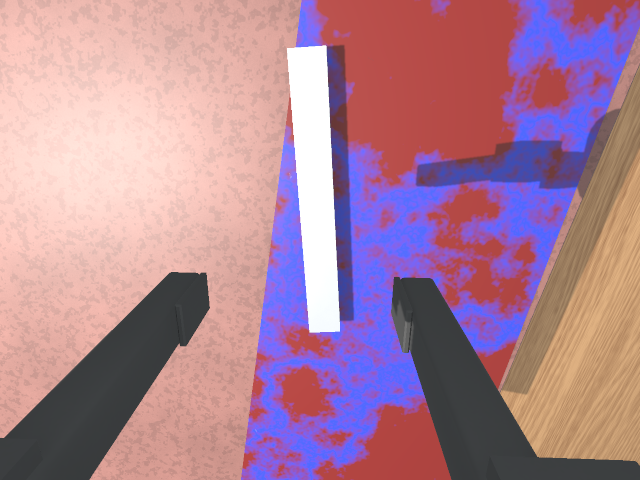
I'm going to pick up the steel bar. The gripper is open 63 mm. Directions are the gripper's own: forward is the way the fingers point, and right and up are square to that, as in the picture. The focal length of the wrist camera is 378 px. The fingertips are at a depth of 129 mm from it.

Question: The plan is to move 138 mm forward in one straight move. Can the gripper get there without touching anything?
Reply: Yes

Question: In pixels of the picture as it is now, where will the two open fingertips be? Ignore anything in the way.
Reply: (270, 200) and (362, 201)

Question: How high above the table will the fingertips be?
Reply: 15 mm

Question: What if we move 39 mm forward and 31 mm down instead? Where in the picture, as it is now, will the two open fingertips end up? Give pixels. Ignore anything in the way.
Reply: (240, 311) and (374, 315)

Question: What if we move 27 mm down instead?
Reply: (214, 356) and (386, 361)

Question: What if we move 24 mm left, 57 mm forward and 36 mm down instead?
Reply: (202, 301) and (323, 304)

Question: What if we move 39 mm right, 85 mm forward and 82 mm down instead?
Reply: (323, 348) and (425, 351)

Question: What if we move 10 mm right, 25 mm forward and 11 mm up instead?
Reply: (250, 236) and (410, 240)

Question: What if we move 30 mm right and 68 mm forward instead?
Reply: (306, 232) and (430, 234)

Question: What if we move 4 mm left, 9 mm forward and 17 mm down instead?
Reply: (210, 319) and (375, 324)

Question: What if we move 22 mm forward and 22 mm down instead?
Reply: (229, 313) and (380, 317)
